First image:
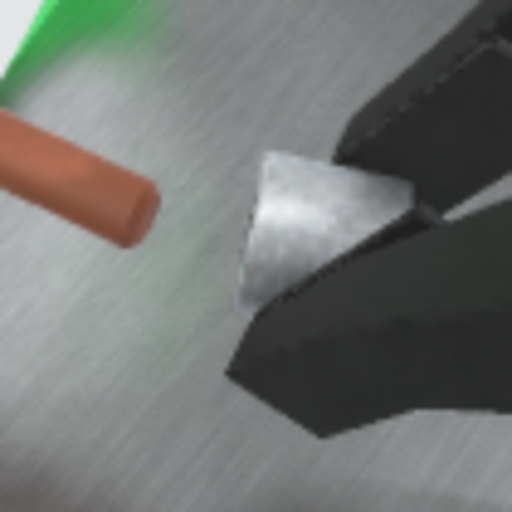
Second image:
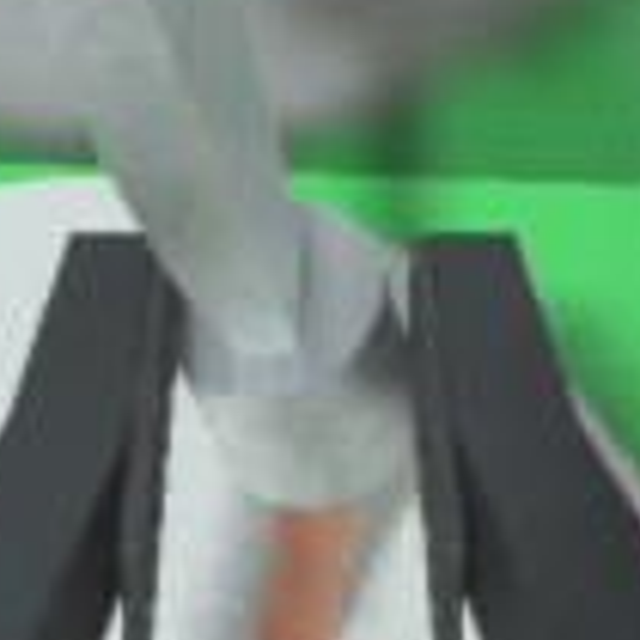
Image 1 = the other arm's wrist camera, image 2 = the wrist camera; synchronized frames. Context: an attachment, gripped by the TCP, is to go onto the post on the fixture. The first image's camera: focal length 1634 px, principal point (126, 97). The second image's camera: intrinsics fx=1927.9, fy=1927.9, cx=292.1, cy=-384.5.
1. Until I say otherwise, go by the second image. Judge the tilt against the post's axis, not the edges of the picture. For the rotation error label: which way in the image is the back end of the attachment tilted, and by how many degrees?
Left, 18°
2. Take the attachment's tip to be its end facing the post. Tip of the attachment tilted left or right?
Right
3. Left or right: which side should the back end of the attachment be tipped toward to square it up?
Right
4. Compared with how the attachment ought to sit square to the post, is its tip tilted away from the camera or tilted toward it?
Toward it
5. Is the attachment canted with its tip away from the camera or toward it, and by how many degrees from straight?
Tip toward the camera, 2°
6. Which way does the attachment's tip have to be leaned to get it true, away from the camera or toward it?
Away
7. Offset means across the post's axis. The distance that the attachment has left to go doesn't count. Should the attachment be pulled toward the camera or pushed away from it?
pushed
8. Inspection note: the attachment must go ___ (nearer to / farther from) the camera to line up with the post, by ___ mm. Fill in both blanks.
Farther from, 5.5 mm
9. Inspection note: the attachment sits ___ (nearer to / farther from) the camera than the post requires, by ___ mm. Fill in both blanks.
Nearer to, 5.5 mm
